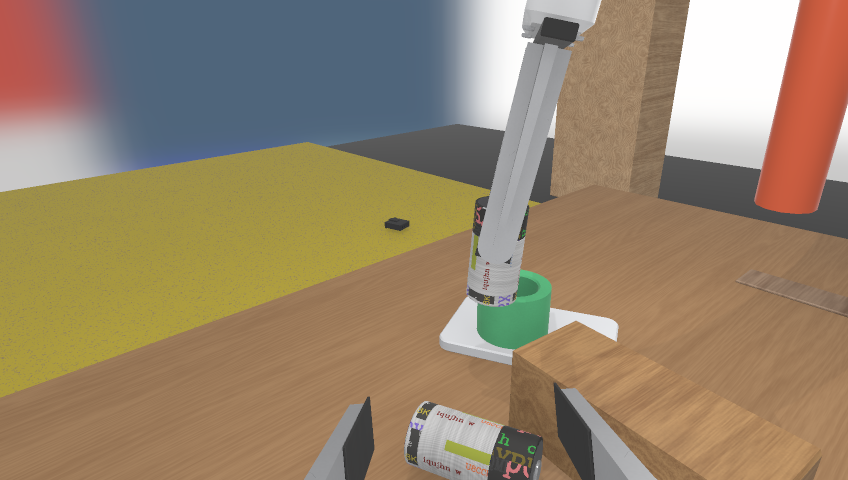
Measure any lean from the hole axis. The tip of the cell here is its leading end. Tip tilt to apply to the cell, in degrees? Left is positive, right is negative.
-4.4°
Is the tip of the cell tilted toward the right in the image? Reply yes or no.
no
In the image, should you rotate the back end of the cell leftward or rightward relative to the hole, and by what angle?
Leftward, 4.4°
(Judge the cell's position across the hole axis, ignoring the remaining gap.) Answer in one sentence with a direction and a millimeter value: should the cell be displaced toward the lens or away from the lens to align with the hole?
It should be displaced 25 mm away from the lens.
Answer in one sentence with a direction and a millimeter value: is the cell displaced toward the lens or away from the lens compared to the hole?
It is displaced 25 mm toward the lens.
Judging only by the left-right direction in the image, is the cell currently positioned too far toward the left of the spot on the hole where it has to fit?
Yes
